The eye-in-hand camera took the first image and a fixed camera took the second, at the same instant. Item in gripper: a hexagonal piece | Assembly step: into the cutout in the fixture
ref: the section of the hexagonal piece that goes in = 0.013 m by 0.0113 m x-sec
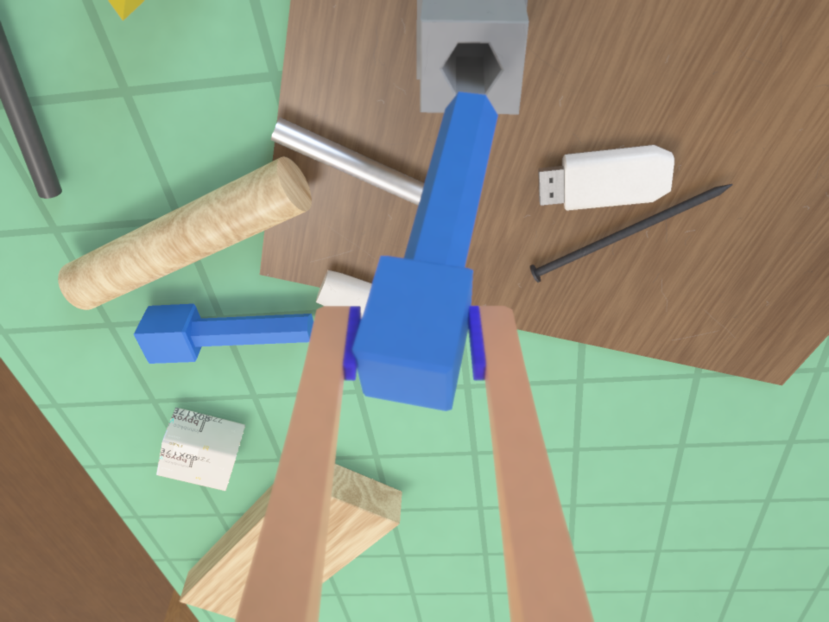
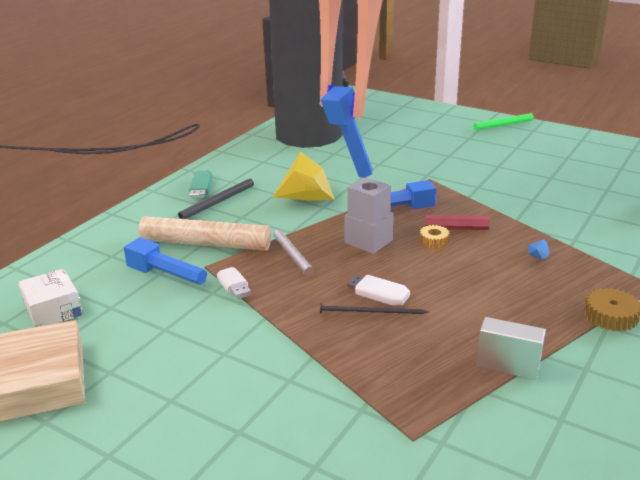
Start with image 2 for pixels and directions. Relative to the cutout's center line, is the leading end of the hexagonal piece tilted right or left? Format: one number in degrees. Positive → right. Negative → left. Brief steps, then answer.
Leading end at (365, 173)
50 mm back along its center line: (346, 120)
If it were straight, that would be at (366, 114)
The difference has a component of 19.8 px left
At about 1.31 px/mm, that's 19.8 / 1.31 = 15.1 mm
Its tail end leans asin(15.1 / 50) = 18° that way, so its leading end points right
=> 18

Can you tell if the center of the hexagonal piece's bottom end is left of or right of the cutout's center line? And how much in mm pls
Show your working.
Leading end at (365, 173), cutout at (369, 185)
Gap along the axis ≈ 13.2 mm
Pushed straight in, it lands at (365, 188)
Its miss has a component of 3.6 px left
Scale that way ≈ 1.24 px/mm
Offset = 3.6 / 1.24 = 2.9 mm
=> 2.9 mm left

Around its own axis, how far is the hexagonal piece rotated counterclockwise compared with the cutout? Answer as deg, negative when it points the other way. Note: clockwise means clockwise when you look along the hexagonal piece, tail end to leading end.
0

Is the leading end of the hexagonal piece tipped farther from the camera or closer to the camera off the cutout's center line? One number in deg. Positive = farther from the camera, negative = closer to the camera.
8

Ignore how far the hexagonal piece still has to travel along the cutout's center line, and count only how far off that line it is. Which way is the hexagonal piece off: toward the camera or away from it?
Toward the camera, 4.0 mm.

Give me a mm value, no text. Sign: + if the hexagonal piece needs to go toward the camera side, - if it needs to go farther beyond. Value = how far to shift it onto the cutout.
-4.0

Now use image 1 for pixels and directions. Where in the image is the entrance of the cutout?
(471, 69)

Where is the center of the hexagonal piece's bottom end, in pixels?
(471, 111)

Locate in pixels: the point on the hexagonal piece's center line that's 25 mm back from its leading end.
(452, 188)

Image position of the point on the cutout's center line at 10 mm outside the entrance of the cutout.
(472, 86)

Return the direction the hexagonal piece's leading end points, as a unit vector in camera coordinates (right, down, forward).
[0.21, -0.83, 0.51]

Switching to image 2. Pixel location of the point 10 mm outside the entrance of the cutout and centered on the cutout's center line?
(369, 174)

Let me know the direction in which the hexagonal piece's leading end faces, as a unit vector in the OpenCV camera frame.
[0.33, 0.75, 0.58]

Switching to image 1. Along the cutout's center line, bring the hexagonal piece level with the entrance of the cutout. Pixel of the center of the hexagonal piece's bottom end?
(470, 88)

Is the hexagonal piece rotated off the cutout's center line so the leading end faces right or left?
right

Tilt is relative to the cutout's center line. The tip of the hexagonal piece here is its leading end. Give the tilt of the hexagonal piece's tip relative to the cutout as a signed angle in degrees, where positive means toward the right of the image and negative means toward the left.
+11°
